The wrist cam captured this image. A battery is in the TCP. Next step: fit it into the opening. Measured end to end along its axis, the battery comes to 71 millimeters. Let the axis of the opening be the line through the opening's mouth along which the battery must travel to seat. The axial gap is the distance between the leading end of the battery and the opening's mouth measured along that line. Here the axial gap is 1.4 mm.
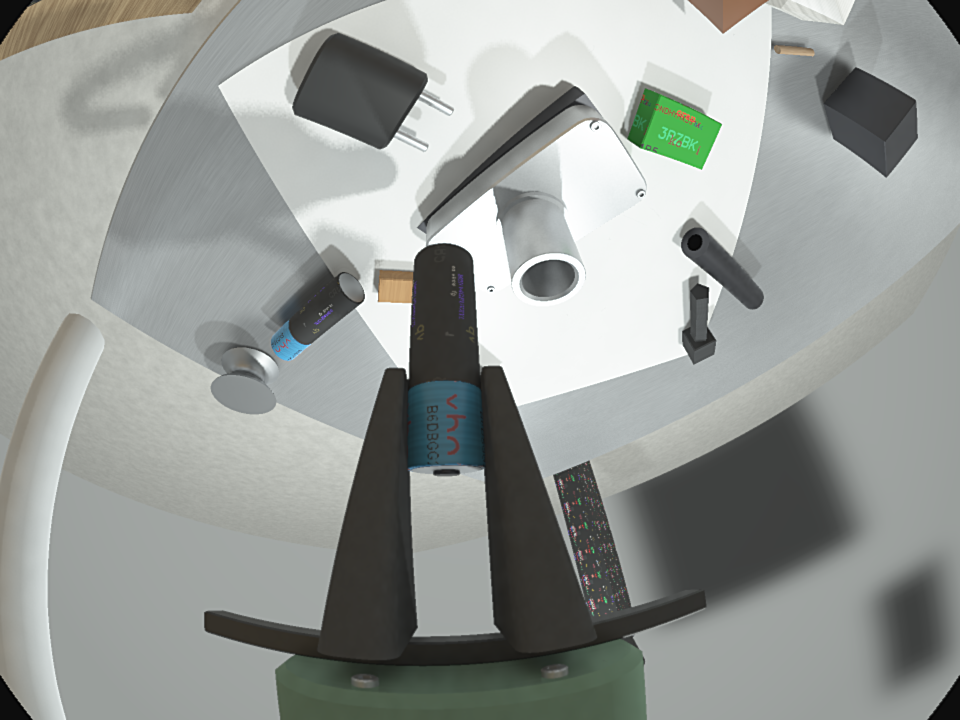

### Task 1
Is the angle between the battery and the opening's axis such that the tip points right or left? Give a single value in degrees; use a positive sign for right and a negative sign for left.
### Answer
2

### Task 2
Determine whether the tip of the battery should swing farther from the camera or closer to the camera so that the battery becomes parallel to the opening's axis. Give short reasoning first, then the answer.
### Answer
Tip at (443, 262)
50 mm back along its center line: (444, 400)
If it were straight, that would be at (445, 391)
The difference has a component of 11.1 px farther from the camera
At about 1.76 px/mm, that's 11.1 / 1.76 = 6.3 mm
Its back end leans asin(6.3 / 50) = 7° that way, so its tip points closer to the camera
So: Farther

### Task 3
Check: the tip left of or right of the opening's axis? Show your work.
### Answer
Tip at (443, 262), opening at (549, 281)
Gap along the axis ≈ 1.4 mm
Pushed straight in, it lands at (443, 259)
Its miss has a component of 101.3 px left
Scale that way ≈ 2.72 px/mm
Offset = 101.3 / 2.72 = 37.2 mm
So: Left

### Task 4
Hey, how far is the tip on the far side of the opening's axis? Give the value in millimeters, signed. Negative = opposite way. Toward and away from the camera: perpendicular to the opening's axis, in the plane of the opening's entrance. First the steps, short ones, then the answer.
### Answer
Tip at (443, 262), opening at (549, 281)
Gap along the axis ≈ 1.4 mm
Pushed straight in, it lands at (443, 259)
Its miss has a component of 37.2 px closer to the camera
Scale that way ≈ 1.93 px/mm
Offset = 37.2 / 1.93 = 19.3 mm
So: -19.3

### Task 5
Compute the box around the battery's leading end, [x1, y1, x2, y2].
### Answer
[414, 241, 473, 280]

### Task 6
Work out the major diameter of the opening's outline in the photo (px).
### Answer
54

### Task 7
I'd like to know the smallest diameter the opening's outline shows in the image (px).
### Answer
37

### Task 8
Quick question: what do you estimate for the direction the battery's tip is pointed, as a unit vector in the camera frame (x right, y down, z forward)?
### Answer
[-0.05, -0.91, 0.41]

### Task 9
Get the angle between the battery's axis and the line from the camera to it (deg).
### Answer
50

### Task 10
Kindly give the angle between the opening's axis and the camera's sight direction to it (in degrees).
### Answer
48

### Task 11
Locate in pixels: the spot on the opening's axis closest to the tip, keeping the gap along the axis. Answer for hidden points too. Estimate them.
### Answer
(550, 284)
